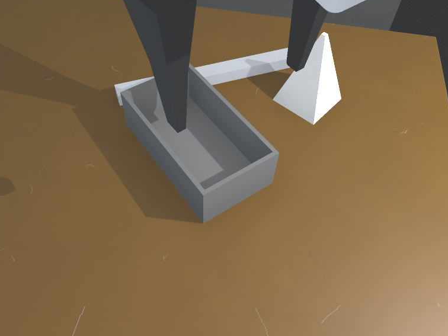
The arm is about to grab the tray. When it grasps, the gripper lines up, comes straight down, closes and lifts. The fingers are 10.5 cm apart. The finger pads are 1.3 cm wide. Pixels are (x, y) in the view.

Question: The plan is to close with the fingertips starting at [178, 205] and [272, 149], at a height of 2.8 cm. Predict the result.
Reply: It's held firmly, and lifts cleanly.
